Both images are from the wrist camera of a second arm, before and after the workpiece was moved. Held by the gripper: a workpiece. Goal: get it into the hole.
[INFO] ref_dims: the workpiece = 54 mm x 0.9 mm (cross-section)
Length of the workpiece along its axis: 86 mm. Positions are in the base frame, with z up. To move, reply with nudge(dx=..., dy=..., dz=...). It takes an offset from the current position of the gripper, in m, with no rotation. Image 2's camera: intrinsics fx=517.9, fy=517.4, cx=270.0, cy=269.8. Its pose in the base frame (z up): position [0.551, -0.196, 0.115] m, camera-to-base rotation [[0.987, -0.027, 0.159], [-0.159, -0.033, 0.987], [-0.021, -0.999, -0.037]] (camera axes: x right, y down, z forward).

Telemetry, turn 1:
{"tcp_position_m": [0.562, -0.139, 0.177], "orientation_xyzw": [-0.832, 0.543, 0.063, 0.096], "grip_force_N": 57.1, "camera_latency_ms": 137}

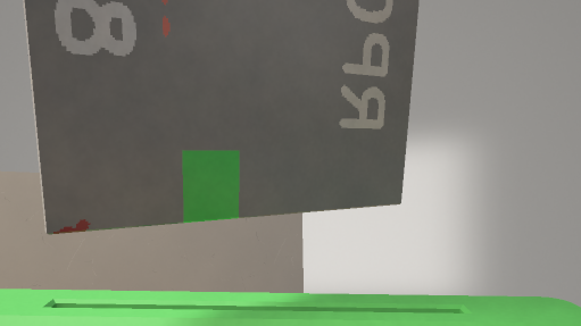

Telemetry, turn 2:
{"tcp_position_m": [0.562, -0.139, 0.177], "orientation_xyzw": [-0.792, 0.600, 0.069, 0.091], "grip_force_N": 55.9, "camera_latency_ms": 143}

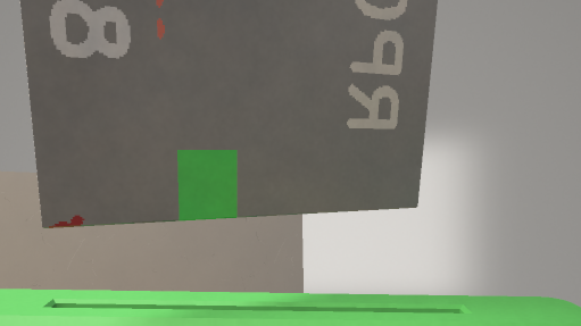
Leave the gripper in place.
nudge(dx=0.000, dy=0.000, dz=0.000)
